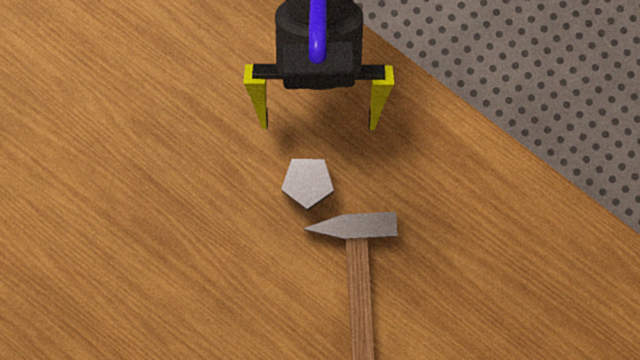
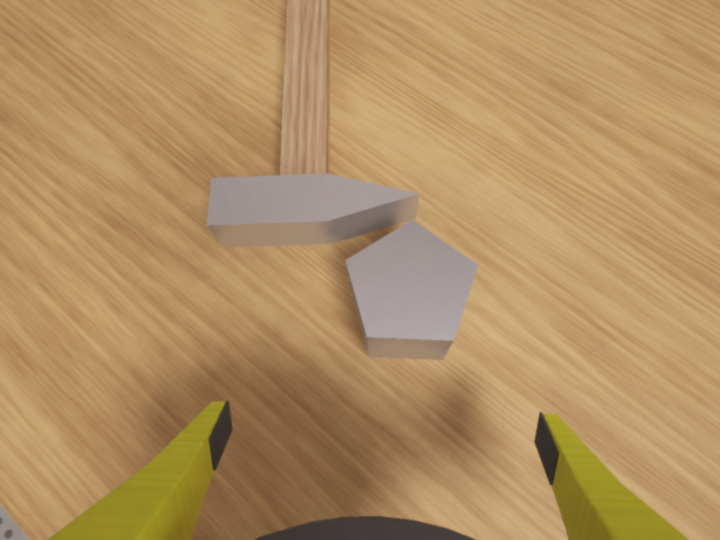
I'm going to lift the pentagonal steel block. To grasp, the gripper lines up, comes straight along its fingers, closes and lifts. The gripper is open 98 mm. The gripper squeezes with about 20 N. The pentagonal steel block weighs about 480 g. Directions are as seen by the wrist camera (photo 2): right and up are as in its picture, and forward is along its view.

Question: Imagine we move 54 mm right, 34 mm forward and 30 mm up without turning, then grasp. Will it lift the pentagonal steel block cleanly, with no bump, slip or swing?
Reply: No

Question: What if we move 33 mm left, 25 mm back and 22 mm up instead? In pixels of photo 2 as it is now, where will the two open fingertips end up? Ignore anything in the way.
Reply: [87, 362] and [445, 374]

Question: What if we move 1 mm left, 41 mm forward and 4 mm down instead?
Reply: [253, 396] and [496, 405]
